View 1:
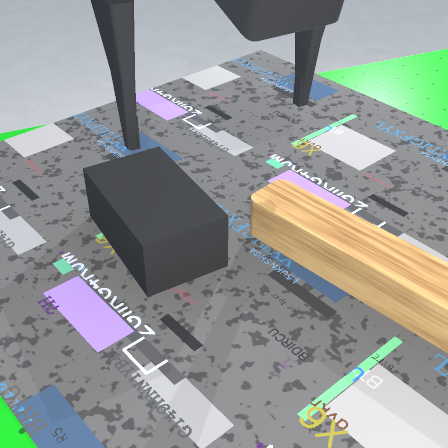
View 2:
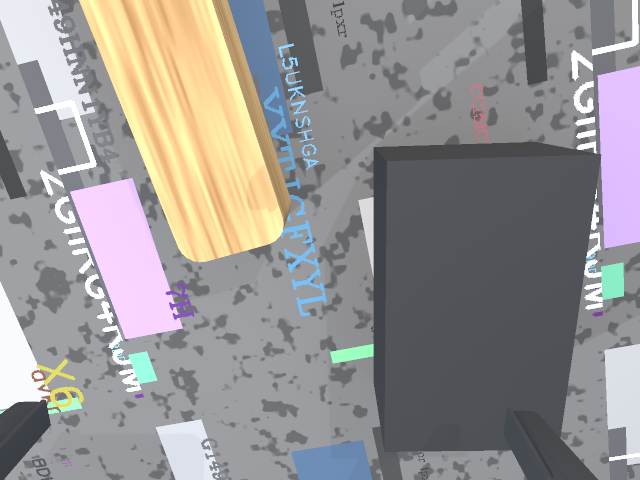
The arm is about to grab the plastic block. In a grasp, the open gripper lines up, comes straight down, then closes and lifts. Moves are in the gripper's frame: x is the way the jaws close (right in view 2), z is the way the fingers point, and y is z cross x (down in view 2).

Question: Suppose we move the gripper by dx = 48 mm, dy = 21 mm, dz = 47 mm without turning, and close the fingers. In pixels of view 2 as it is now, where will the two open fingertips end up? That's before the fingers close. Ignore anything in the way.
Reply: [289, 375] and [591, 380]

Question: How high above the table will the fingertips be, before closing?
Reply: 6 mm

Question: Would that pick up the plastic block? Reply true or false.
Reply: true

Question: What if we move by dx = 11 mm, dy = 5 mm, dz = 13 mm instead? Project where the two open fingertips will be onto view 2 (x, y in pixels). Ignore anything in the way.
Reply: [126, 397] and [526, 404]

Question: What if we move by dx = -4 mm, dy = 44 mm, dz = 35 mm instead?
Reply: [126, 457] and [434, 463]
